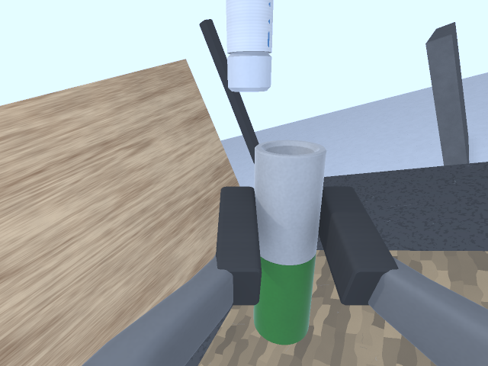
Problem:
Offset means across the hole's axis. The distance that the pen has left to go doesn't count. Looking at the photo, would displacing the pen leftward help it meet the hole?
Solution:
No
